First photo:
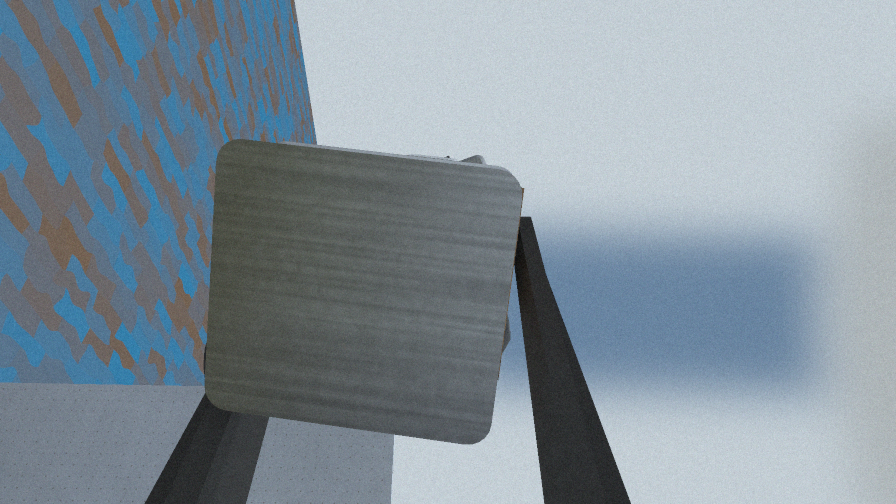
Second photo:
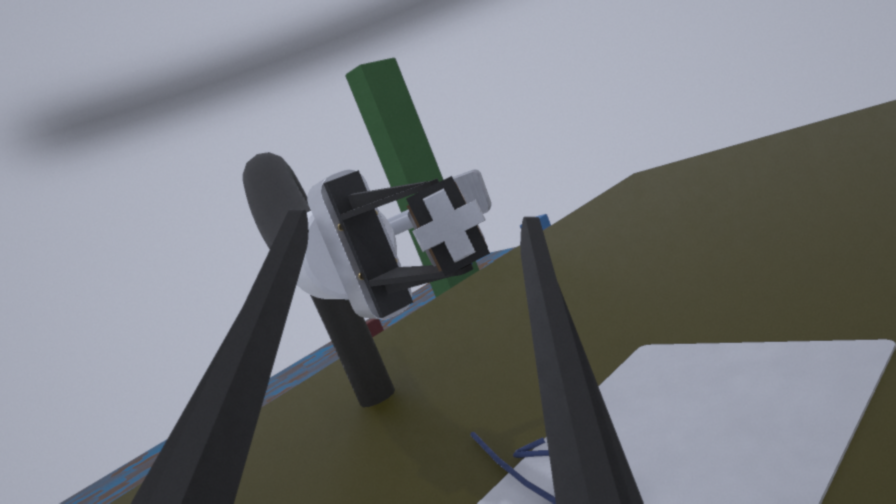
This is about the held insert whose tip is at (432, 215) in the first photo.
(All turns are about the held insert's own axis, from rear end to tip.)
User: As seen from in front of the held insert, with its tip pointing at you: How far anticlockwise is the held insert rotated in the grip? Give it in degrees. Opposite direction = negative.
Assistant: +5
